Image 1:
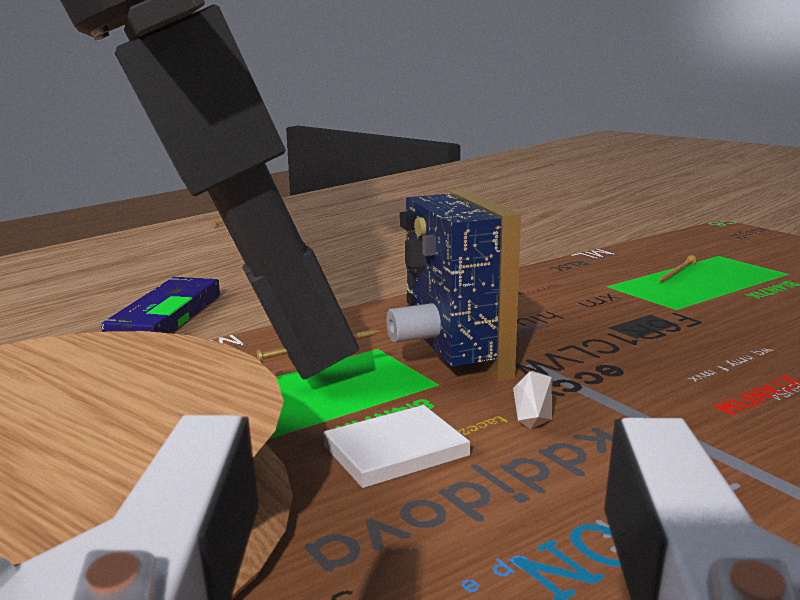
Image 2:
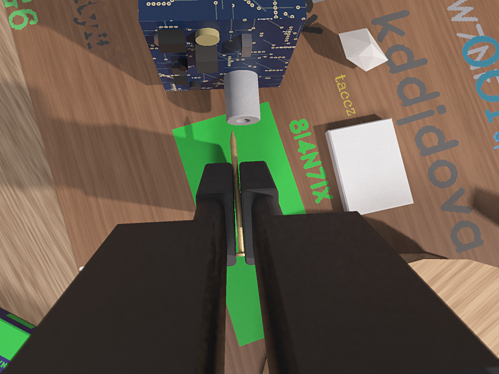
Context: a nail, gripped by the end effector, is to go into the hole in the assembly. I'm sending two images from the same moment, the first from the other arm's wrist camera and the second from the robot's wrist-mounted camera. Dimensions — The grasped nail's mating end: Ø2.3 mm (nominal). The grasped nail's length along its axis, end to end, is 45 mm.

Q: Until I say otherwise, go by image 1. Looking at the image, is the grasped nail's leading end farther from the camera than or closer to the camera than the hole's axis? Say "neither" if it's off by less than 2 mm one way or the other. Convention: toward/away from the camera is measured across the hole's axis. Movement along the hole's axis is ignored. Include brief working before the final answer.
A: Image 1: tip at (381, 330), hole at (391, 326)
Image 2: tip at (232, 130), hole at (243, 120)
Let g be the gap along the axis, d the offset away from image 1's camera, and s the offset downward in image 1
s ≈ 1.1 mm
In image 1 it looks 4.1 mm out along the axis: 0.95 g + 0.3 d = 4.1
In image 2 it looks -4.3 mm across the axis (right is positive): -0.95 d + 0.31 s = -4.3
Solving: g = 2.8 mm, d = 4.9 mm
=> Farther
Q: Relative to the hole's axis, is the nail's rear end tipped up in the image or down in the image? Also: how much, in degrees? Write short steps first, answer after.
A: Tip at (381, 330)
30 mm back along its center line: (301, 347)
If it were straight, that would be at (300, 342)
The difference has a component of 5.3 px down in the image
At about 2.83 px/mm, that's 5.3 / 2.83 = 1.9 mm
Its rear end leans asin(1.9 / 30) = 4° that way, so its tip points up in the image
=> Down, 4°
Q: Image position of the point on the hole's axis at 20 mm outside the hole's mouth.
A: (338, 333)
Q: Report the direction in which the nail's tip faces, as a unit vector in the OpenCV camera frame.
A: [0.93, -0.19, 0.31]
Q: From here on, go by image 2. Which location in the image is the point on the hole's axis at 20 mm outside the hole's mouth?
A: (246, 175)
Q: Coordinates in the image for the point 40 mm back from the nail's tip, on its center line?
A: (240, 240)
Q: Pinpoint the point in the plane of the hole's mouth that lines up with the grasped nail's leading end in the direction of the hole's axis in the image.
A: (231, 123)
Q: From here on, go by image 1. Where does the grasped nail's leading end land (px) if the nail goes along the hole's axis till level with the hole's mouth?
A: (388, 329)
